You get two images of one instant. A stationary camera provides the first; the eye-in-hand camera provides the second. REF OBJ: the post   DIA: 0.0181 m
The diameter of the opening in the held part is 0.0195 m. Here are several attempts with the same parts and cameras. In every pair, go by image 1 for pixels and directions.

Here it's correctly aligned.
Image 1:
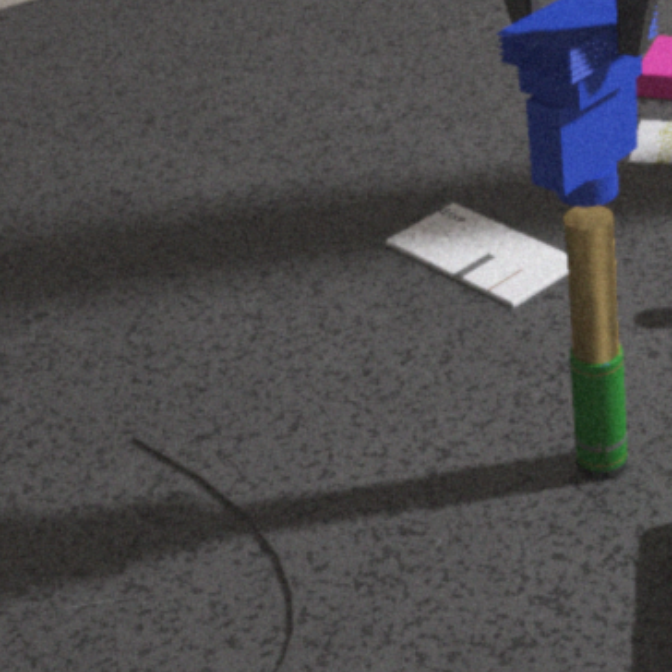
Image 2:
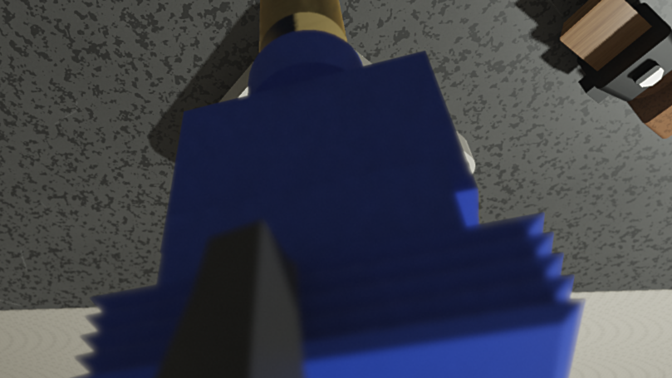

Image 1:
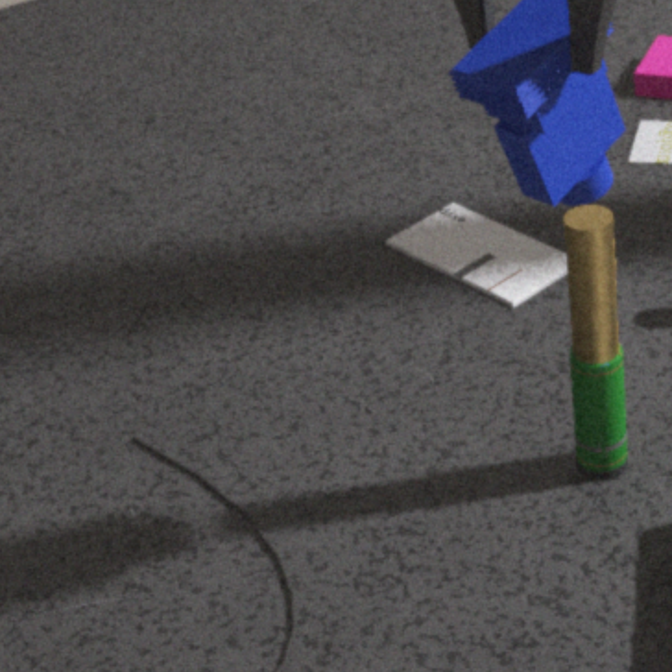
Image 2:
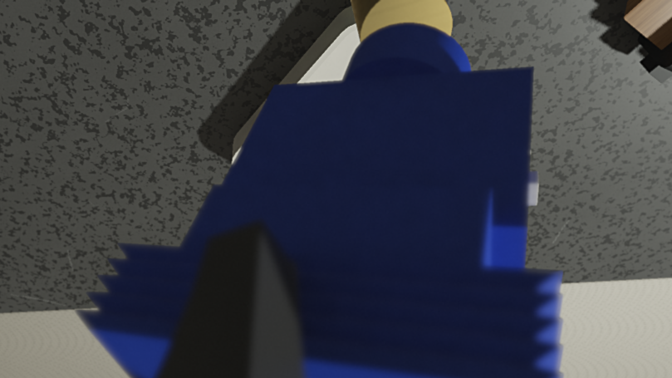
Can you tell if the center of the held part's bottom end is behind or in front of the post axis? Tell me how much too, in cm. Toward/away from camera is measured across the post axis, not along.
in front, 0.19 cm
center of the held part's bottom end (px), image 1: (583, 184)
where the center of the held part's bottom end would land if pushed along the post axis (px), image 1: (585, 220)
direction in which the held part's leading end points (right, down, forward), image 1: [0.32, 0.67, 0.67]

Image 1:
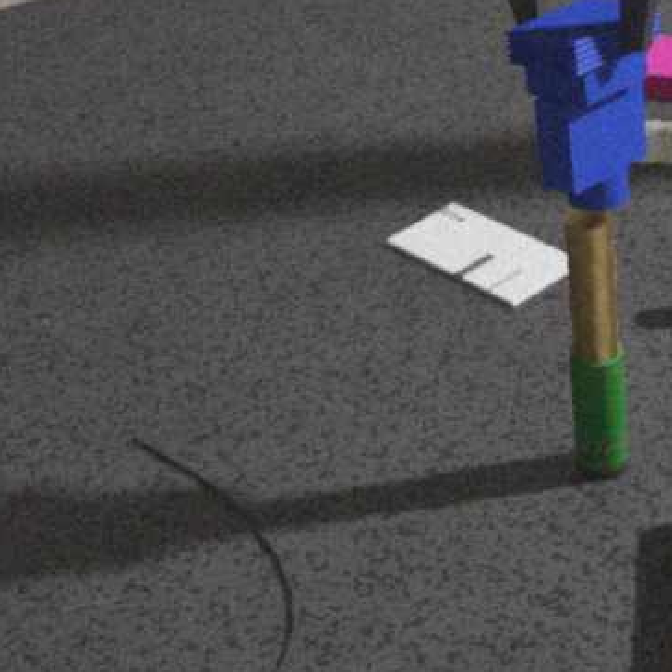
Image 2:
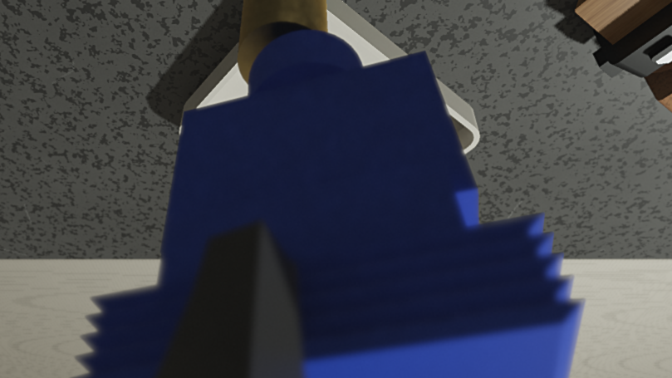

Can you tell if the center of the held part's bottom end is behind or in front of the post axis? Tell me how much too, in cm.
behind, 0.23 cm
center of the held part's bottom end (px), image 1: (598, 199)
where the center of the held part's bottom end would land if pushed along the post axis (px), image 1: (598, 213)
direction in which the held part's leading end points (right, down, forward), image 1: [0.11, 0.89, 0.44]
